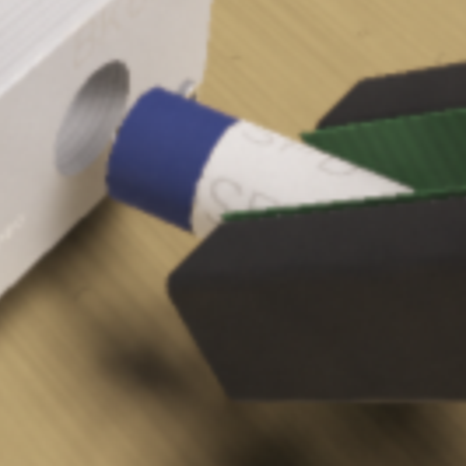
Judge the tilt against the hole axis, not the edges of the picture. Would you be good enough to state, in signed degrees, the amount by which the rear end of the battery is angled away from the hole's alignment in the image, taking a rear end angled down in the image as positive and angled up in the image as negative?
-5°

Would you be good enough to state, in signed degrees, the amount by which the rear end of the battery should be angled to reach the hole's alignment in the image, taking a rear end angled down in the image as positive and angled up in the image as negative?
+5°

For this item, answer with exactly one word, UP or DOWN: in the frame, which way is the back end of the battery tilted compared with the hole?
UP
